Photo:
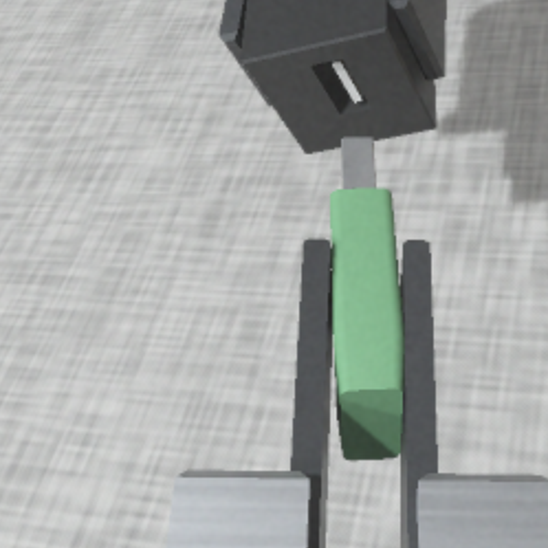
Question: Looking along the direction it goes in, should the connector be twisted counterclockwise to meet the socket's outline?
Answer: Yes.
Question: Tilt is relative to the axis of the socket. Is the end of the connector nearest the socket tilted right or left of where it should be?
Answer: left
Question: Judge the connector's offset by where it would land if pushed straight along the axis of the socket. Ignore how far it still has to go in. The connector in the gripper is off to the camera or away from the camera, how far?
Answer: Away from the camera, 1.8 mm.
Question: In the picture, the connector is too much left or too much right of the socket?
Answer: Too much right
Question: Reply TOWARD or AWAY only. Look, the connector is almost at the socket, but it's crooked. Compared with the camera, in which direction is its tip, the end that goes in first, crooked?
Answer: AWAY
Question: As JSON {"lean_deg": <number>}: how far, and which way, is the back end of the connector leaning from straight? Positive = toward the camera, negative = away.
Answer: {"lean_deg": 8}
